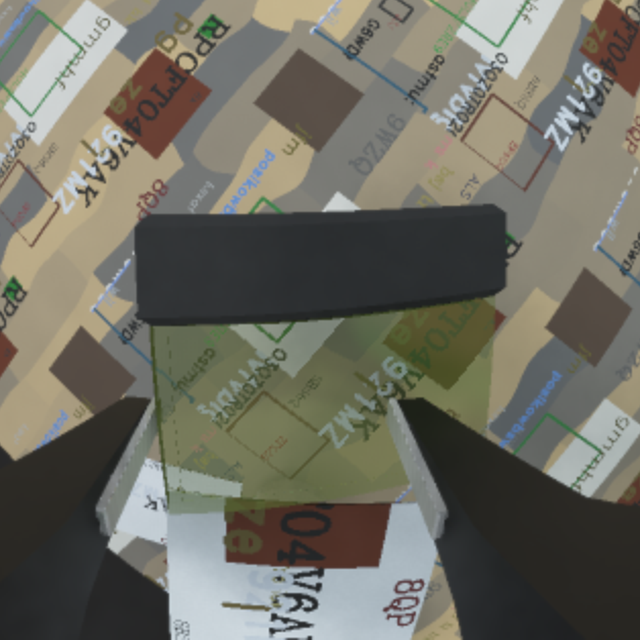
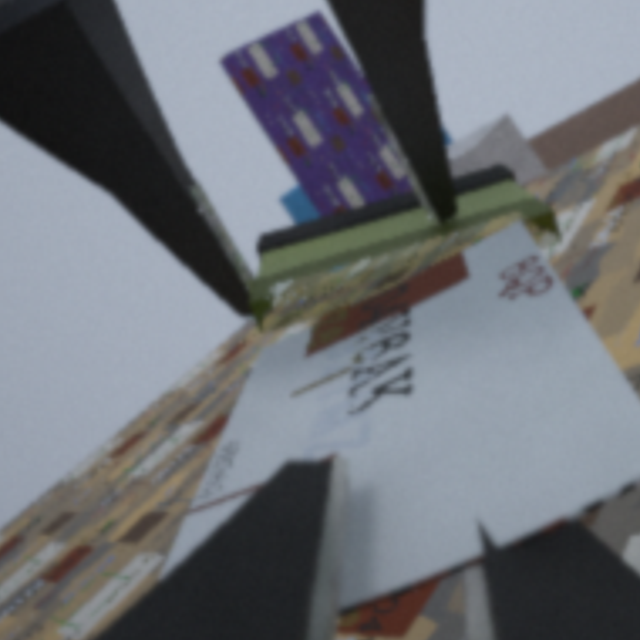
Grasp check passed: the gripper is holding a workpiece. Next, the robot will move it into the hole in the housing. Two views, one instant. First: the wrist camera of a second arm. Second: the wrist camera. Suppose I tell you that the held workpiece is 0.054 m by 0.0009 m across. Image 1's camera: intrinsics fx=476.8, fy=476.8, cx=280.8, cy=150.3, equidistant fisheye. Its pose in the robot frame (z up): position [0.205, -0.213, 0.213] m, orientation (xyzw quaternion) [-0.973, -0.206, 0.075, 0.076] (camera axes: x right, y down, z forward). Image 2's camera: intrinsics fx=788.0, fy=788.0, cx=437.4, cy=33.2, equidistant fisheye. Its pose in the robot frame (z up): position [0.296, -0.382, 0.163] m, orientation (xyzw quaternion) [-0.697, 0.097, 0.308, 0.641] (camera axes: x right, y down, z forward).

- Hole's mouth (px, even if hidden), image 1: (333, 488)
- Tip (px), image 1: (310, 503)
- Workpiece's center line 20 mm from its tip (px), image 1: (301, 575)
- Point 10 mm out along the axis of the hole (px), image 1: (332, 527)
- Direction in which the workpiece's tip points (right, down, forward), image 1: [0.07, -0.99, 0.14]
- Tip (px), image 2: (389, 289)
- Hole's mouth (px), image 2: (408, 274)
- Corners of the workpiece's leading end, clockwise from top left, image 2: (267, 345), (513, 223), (515, 227), (270, 349)
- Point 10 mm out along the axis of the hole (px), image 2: (414, 290)
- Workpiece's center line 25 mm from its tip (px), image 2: (386, 340)
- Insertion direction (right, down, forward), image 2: [-0.14, 0.02, 0.99]
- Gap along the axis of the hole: 3.2 mm
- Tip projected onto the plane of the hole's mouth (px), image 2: (387, 284)
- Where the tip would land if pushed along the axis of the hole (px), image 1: (310, 490)

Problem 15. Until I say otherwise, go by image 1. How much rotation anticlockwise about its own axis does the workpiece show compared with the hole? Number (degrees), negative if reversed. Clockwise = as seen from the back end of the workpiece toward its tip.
12

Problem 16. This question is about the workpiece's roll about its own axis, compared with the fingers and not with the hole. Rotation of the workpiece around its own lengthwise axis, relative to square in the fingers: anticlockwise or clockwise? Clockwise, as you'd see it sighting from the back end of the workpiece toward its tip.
Anticlockwise

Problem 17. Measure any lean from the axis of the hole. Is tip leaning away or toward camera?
away

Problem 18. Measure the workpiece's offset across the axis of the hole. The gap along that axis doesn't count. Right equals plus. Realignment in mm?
4.2 mm

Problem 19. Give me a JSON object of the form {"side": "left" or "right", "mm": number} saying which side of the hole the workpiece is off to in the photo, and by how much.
{"side": "left", "mm": 4.2}

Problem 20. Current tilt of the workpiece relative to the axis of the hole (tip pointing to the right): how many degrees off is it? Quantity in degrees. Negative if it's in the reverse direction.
5

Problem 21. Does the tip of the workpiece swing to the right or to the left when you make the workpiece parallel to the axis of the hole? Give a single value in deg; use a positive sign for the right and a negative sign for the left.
-5
